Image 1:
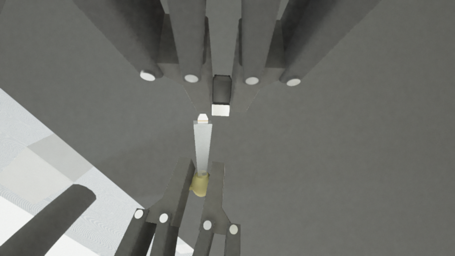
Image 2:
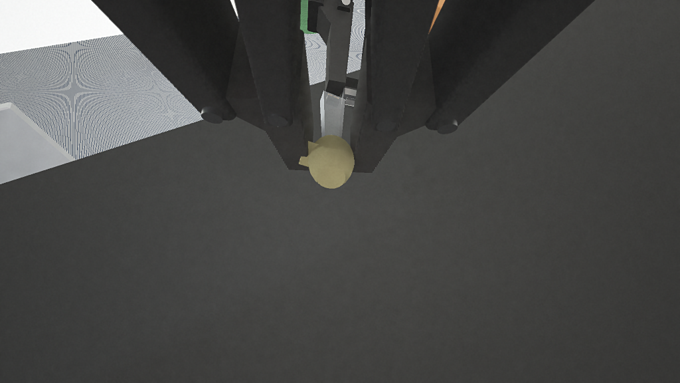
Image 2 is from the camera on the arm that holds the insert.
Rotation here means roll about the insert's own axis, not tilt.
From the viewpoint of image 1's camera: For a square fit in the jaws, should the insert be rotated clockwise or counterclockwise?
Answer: Clockwise
